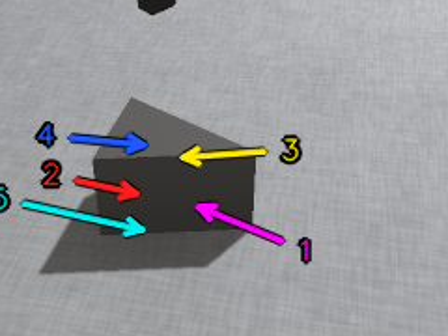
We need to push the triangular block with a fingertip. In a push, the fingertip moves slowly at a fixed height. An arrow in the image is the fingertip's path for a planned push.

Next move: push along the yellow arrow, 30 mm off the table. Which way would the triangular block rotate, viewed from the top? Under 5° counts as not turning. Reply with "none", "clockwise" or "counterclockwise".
clockwise
